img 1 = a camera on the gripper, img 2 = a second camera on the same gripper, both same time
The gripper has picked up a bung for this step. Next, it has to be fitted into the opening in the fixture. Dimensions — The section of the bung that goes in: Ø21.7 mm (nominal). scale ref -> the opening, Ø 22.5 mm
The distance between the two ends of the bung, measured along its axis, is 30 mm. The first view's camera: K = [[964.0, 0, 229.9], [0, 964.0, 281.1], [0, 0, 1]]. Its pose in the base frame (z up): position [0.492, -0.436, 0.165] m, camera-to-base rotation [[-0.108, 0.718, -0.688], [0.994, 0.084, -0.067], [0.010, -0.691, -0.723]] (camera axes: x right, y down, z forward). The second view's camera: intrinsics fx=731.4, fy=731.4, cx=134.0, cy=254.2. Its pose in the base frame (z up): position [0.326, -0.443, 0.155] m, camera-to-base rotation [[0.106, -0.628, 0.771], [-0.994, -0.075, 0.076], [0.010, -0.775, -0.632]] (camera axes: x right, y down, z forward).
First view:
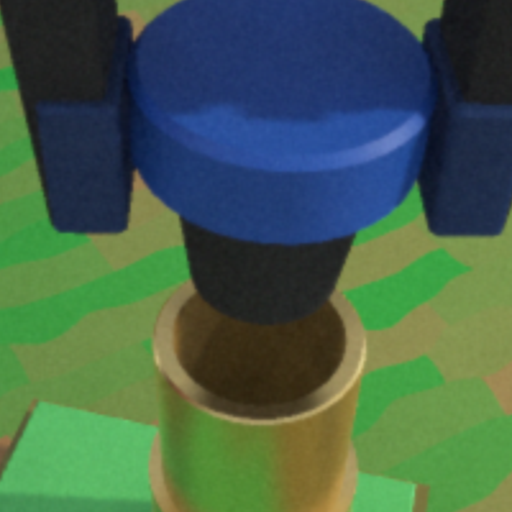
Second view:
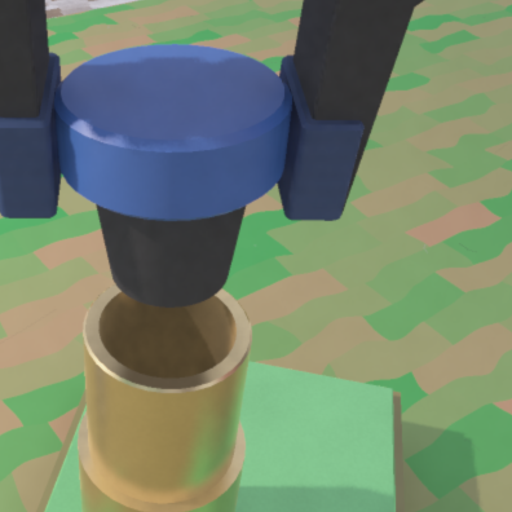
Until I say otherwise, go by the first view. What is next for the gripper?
It's lined up and straight, so push it straight in.
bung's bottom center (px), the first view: (263, 267)
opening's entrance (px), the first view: (259, 334)
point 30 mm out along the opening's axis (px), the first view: (268, 151)
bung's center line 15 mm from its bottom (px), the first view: (272, 173)
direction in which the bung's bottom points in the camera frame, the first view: [-0.04, 0.67, 0.74]
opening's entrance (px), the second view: (167, 325)
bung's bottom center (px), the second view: (169, 268)
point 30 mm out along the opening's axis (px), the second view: (175, 169)
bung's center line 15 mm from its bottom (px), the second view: (170, 184)
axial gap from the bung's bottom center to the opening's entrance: 1.2 cm
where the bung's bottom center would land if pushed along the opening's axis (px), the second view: (166, 326)
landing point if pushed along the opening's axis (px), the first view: (260, 334)
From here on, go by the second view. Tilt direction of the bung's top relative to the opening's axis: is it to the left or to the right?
left
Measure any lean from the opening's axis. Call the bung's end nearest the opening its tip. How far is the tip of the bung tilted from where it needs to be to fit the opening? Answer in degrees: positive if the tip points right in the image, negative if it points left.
+2°
